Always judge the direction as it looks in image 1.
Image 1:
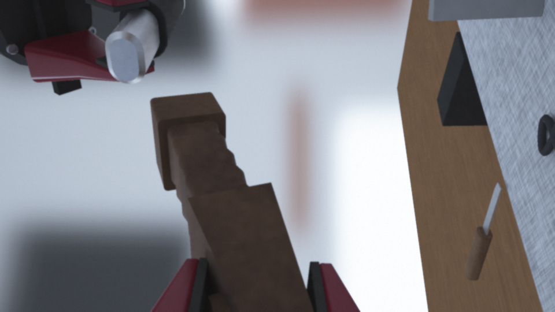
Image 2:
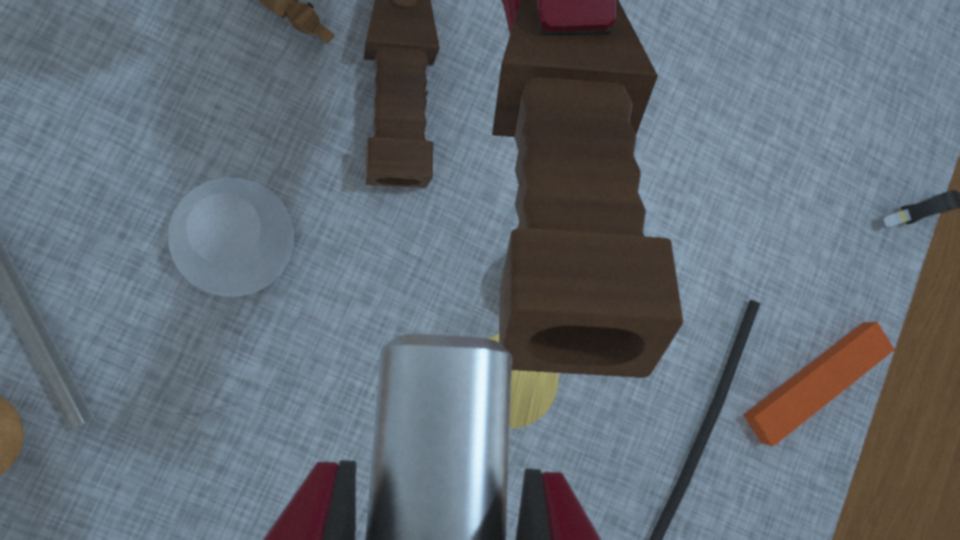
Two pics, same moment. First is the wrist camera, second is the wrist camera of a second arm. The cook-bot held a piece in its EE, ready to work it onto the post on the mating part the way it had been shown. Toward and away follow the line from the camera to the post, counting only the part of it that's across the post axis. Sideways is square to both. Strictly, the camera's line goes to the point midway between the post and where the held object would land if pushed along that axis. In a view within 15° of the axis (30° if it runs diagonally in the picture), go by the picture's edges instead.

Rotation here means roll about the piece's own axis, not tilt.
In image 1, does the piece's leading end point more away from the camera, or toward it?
away
